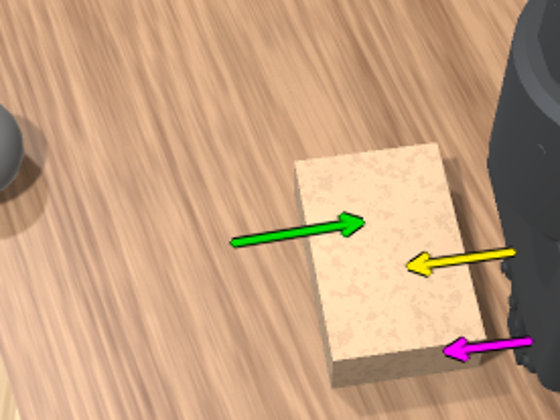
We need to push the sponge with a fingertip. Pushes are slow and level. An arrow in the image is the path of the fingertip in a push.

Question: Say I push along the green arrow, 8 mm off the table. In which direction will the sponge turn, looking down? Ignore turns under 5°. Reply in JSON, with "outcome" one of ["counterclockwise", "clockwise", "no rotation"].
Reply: {"outcome": "clockwise"}
